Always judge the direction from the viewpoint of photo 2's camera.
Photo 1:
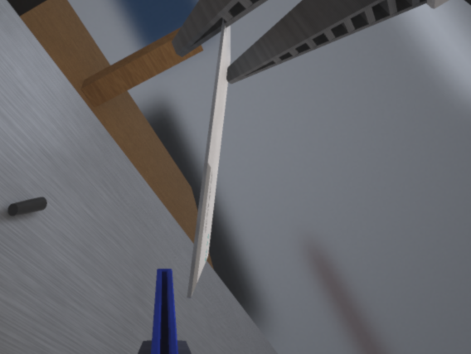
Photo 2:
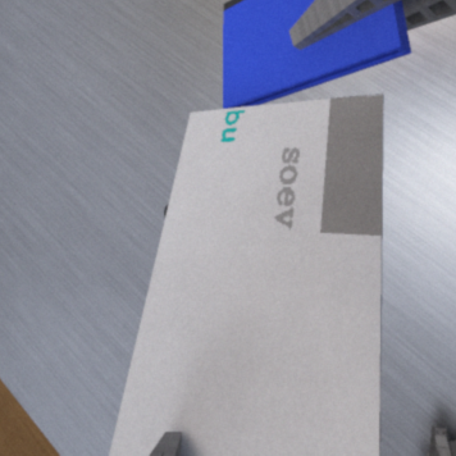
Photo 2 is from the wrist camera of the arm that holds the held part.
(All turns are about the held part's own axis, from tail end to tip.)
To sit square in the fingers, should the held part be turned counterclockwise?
no
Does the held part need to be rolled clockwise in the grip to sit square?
yes
